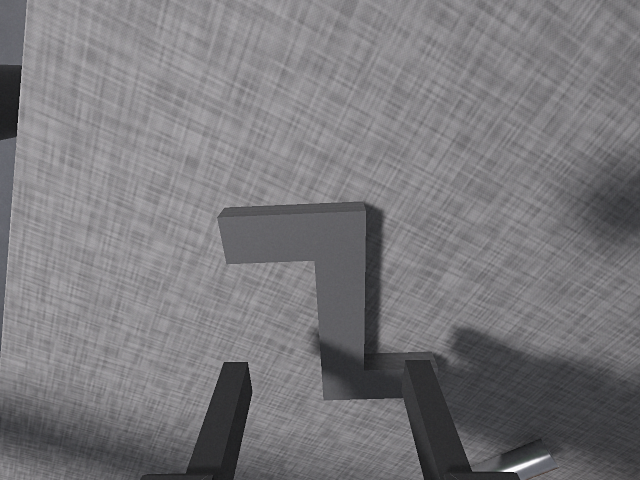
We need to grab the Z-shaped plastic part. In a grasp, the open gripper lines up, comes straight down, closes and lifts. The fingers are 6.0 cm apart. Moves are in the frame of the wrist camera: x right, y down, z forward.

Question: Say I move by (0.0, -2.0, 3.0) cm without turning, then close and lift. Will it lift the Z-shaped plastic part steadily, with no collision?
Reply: Yes.

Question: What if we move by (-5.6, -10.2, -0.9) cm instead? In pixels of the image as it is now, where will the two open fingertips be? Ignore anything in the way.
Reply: (93, 109) and (256, 106)

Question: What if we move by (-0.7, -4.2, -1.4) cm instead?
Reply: (223, 275) and (394, 272)
